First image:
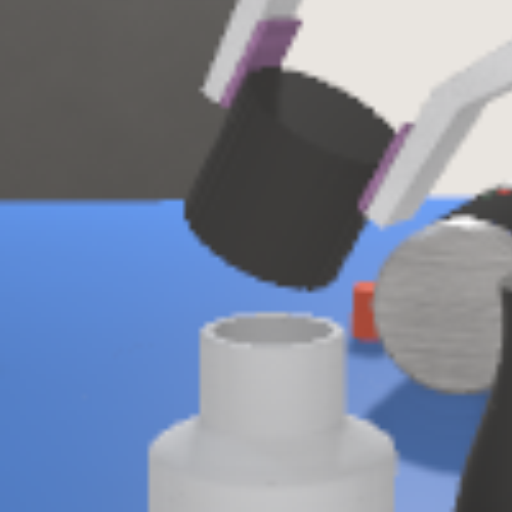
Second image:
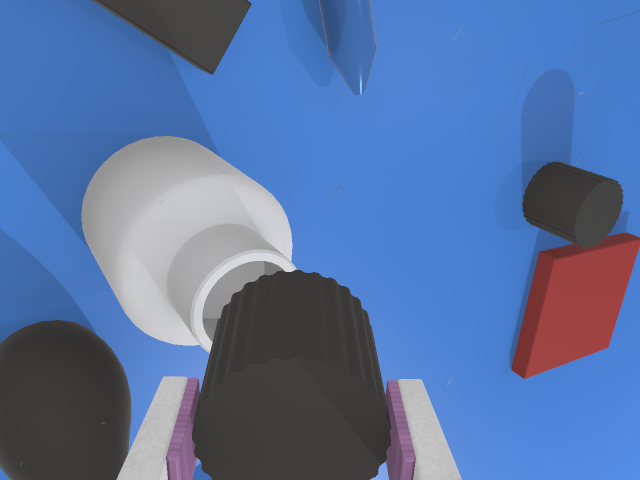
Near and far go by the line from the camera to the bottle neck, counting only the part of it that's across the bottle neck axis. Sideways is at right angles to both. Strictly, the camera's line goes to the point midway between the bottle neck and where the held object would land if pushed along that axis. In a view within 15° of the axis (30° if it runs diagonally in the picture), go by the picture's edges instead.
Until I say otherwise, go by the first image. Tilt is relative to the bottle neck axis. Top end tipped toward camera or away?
toward
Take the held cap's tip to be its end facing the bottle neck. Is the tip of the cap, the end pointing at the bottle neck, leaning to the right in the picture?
No
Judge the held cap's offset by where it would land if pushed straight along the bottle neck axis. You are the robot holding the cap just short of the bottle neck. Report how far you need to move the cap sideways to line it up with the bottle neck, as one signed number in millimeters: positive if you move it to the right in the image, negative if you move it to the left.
+2.2 mm
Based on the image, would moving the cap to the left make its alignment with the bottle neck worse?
Yes
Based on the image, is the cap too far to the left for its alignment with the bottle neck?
Yes
